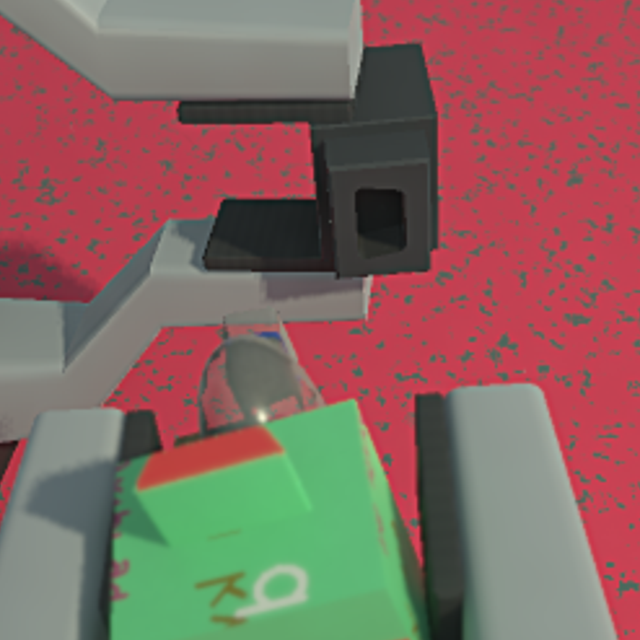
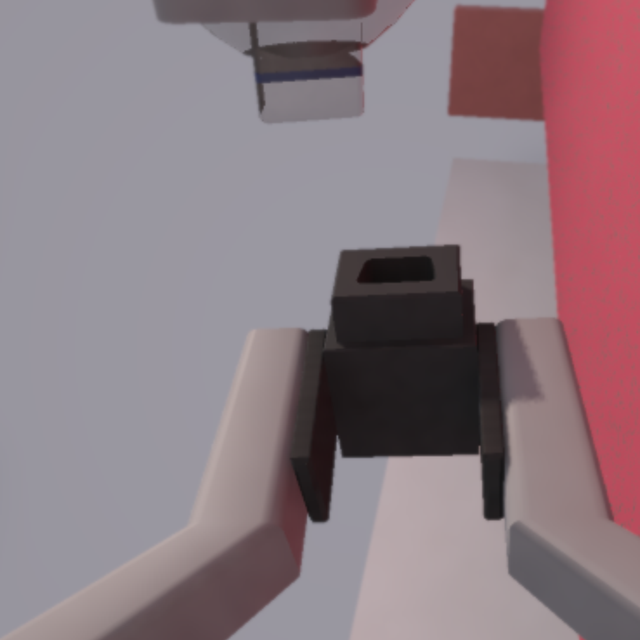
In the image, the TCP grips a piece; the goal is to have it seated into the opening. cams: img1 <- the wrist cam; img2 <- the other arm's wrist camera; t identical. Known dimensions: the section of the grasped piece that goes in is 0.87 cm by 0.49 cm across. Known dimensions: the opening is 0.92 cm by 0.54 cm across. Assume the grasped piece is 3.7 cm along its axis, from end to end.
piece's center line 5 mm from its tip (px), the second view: (306, 50)
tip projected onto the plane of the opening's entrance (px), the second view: (345, 337)
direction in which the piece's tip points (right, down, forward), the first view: [-0.08, -0.72, 0.69]
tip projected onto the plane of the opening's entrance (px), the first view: (261, 195)
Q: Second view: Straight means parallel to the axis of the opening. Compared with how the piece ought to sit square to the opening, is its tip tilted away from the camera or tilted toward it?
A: Toward it
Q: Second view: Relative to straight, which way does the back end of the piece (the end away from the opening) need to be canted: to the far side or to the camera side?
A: Camera side
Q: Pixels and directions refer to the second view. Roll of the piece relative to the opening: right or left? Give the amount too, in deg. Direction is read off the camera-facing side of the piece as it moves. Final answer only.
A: 12° right
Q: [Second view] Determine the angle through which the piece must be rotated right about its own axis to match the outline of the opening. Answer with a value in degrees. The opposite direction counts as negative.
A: -12
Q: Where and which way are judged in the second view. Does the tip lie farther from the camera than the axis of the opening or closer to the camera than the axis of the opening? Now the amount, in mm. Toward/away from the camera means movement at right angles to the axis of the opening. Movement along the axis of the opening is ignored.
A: 11.8 mm closer
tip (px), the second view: (311, 111)
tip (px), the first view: (262, 340)
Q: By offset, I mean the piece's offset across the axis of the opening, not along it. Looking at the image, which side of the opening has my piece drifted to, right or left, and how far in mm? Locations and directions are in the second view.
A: Left, 6.5 mm
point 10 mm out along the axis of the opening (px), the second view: (389, 191)
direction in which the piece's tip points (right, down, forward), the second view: [0.03, 0.82, 0.57]
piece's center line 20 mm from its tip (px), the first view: (278, 512)
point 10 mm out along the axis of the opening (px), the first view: (389, 278)
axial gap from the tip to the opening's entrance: 24.1 mm
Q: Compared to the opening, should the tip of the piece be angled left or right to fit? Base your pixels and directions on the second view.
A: Right.
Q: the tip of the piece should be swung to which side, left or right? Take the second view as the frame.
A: right
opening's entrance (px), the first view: (381, 222)
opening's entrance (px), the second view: (397, 269)
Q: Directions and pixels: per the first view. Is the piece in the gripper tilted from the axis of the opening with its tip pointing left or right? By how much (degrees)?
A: 3° left
